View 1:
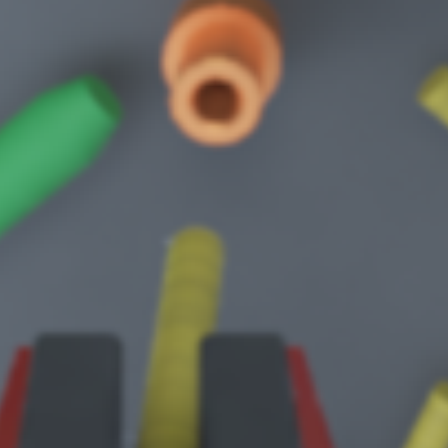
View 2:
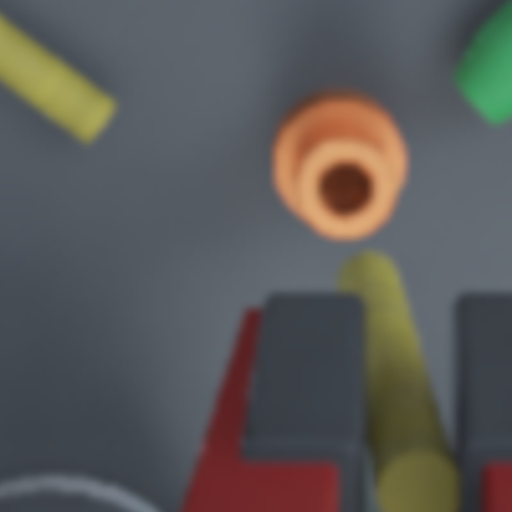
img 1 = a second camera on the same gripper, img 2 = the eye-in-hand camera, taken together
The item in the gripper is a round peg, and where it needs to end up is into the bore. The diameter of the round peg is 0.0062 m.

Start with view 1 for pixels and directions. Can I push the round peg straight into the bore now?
Yes. It's lined up and straight, so push it straight in.
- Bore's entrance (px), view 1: [216, 103]
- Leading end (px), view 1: [196, 252]
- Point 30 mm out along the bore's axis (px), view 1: [201, 206]
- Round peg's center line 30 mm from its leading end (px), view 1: [176, 397]
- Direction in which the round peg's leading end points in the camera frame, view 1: [0.08, -0.52, 0.85]
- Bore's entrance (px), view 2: [346, 189]
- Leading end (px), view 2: [367, 282]
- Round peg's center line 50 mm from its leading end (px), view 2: [410, 455]
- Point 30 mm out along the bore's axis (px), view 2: [362, 253]
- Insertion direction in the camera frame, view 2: [-0.08, -0.27, 0.96]
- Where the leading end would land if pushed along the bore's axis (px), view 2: [344, 189]
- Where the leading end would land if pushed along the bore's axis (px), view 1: [217, 103]

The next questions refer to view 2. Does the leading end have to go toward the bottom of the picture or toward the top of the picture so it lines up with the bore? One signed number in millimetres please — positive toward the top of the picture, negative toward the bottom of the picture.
0

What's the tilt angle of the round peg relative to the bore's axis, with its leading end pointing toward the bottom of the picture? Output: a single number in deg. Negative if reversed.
0.0
